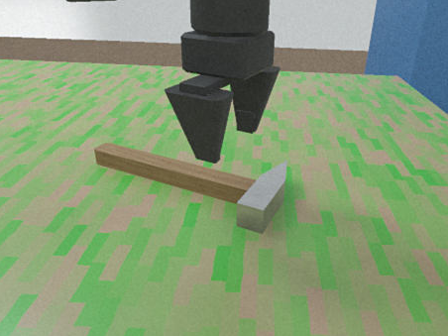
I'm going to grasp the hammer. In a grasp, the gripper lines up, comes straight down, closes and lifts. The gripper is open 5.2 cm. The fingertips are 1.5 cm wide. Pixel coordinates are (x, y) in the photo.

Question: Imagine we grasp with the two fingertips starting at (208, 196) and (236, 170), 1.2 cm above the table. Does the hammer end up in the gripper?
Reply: Yes.
